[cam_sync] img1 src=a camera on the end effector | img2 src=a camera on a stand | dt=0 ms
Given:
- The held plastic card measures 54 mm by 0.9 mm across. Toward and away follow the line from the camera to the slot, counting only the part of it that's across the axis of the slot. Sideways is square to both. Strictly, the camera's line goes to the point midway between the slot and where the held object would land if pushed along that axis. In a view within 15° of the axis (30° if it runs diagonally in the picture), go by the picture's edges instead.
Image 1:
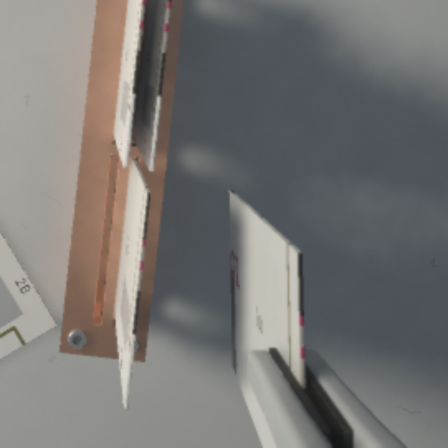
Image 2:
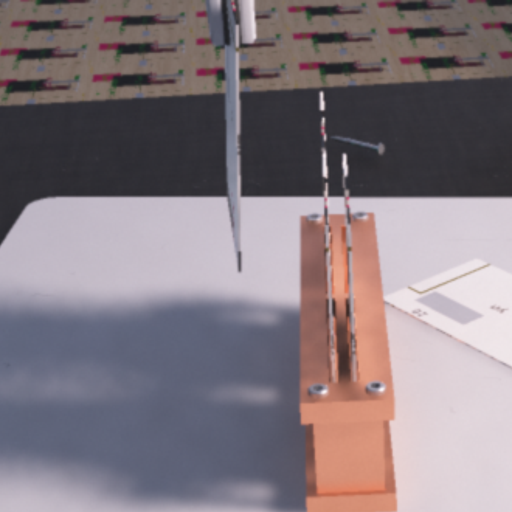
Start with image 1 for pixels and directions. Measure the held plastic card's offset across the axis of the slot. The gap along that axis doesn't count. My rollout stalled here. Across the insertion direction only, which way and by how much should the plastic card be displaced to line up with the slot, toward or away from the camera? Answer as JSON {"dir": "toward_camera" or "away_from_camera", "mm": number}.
{"dir": "toward_camera", "mm": 22.8}
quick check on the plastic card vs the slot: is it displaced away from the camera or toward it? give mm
away from the camera, 22.8 mm
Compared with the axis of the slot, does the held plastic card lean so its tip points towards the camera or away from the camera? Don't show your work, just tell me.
Away
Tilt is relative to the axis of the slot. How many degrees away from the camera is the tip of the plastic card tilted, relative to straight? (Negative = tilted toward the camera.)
5°
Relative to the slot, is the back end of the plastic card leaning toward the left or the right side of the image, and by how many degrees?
Toward the left side, 2 degrees
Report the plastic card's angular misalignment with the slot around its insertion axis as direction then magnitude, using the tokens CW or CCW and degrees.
CCW 6
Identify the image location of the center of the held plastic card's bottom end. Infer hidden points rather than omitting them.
(232, 276)
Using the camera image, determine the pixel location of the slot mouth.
(106, 239)
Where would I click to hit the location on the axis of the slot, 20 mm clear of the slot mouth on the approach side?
(108, 258)
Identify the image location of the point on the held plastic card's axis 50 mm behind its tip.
(264, 333)
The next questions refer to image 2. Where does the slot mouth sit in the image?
(347, 257)
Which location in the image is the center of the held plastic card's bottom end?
(233, 235)
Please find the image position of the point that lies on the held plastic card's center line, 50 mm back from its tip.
(232, 101)
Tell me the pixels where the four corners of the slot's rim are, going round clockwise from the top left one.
(341, 225), (348, 225), (353, 292), (345, 292)
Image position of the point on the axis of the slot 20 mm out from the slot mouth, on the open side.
(344, 205)
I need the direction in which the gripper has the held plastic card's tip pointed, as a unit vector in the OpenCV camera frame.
[-0.06, 0.79, 0.61]
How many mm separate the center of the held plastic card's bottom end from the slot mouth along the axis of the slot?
8.1 mm
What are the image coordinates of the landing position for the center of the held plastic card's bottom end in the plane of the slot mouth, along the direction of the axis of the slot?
(235, 256)
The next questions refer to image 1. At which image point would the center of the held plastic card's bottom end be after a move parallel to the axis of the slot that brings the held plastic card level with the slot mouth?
(226, 268)
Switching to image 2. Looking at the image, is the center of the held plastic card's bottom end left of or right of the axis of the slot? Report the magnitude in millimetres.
Left, 39.8 mm
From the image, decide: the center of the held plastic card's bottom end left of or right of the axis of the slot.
Left
